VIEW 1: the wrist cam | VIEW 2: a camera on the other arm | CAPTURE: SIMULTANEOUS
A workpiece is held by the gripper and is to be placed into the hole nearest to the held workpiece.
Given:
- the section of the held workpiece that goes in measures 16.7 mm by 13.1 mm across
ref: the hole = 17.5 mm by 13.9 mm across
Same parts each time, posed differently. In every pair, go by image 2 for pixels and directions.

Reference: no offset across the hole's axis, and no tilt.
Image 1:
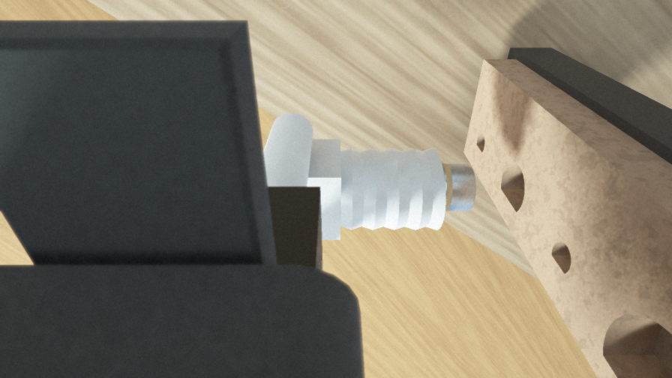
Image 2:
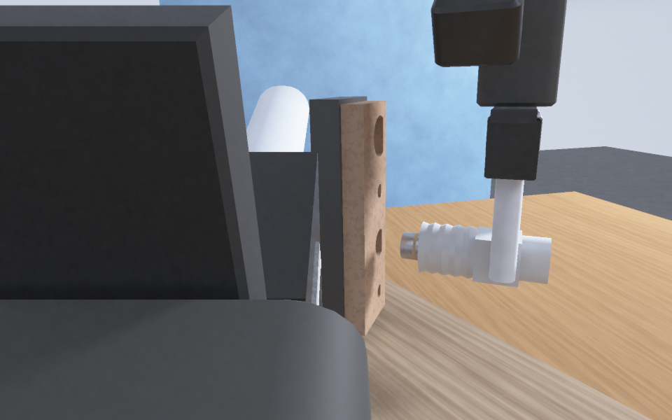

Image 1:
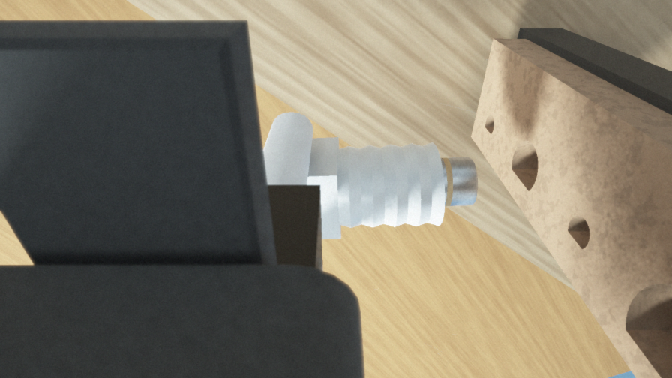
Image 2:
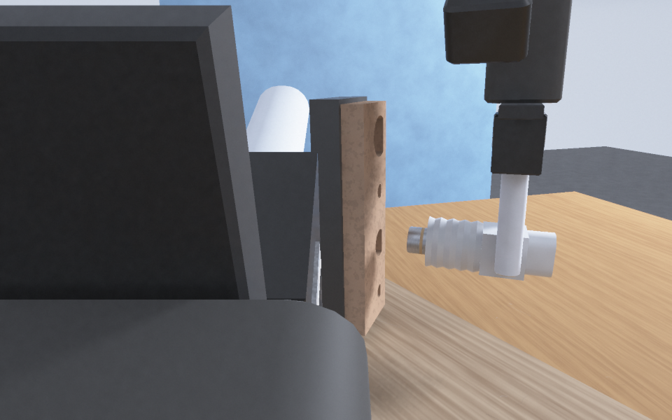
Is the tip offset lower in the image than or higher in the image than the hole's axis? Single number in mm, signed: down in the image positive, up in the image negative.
-3.9
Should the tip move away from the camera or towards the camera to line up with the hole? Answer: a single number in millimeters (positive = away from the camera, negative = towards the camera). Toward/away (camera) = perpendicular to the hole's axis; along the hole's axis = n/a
-3.3
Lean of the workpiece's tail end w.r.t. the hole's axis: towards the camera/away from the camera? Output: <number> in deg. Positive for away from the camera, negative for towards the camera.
+4
